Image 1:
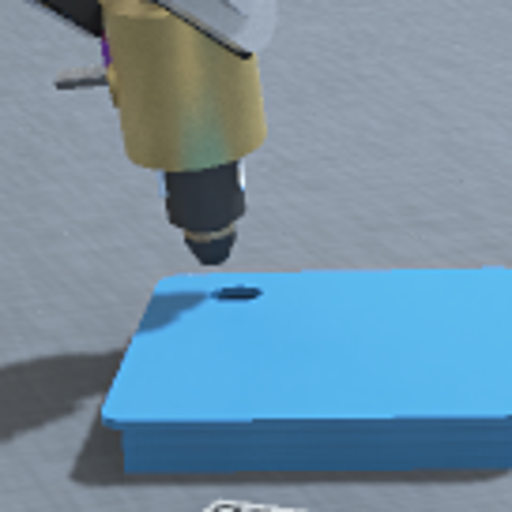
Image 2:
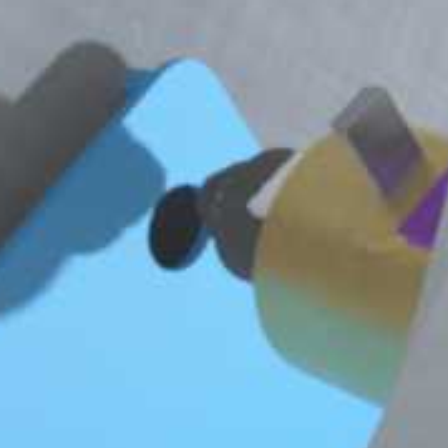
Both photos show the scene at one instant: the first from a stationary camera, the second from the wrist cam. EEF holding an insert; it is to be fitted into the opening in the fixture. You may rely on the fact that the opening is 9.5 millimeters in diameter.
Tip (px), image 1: [213, 259]
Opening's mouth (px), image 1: [236, 294]
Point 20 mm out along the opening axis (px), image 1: [230, 184]
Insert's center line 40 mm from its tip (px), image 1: [182, 49]
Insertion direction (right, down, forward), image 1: [0.05, 0.95, 0.31]
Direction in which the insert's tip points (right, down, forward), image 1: [0.14, 0.87, 0.47]
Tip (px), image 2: [217, 195]
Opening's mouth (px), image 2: [181, 227]
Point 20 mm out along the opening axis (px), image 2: [326, 253]
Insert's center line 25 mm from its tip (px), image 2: [376, 252]
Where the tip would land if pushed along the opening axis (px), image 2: [176, 189]
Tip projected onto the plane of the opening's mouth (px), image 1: [215, 291]
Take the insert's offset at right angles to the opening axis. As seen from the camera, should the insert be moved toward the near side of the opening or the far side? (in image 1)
near
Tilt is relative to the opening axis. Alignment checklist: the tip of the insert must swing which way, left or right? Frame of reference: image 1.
left
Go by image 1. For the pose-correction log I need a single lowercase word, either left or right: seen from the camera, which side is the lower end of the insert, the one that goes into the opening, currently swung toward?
right
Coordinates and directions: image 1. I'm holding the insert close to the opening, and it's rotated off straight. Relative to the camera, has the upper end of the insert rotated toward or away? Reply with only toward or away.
toward
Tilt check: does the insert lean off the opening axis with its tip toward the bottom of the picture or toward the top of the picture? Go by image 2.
Up
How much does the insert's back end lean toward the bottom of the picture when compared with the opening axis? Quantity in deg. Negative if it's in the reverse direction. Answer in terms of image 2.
7
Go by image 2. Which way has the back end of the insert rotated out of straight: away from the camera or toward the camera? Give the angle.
Toward the camera, 9°
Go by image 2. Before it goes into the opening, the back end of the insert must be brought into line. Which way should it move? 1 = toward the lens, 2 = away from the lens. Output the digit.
2
